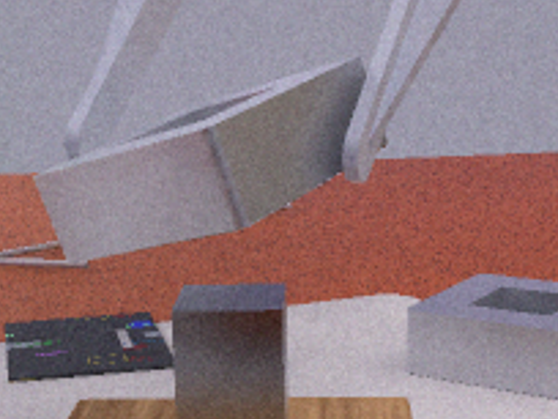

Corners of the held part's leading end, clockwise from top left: [63, 265], [216, 184], [393, 142], [245, 229]
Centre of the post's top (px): [230, 296]
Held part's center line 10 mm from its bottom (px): [211, 156]
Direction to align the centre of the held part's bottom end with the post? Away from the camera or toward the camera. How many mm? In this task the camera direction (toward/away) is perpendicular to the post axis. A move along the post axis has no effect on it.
Unclear from this view: somewhere between 10 mm toward and 0 mm. A closer look or another angle would help.
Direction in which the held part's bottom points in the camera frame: [0.33, 0.90, 0.27]
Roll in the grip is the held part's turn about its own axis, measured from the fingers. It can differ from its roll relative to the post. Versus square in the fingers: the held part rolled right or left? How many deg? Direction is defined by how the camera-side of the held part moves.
Left, 16°
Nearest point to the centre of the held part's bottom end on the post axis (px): [227, 207]
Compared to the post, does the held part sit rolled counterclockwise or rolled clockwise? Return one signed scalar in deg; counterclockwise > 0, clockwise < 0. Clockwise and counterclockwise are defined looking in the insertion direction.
-36
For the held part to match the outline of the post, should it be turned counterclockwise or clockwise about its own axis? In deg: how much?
Counterclockwise, 36°
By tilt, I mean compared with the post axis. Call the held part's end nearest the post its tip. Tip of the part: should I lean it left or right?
Left.
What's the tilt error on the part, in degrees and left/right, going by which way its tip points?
18° right
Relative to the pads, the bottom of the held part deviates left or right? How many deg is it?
Right, 18°
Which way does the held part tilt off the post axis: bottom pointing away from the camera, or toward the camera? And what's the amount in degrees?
Toward, 1°
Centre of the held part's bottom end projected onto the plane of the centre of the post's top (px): [231, 292]
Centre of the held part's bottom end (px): [228, 204]
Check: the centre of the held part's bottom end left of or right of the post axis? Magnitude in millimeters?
0 mm
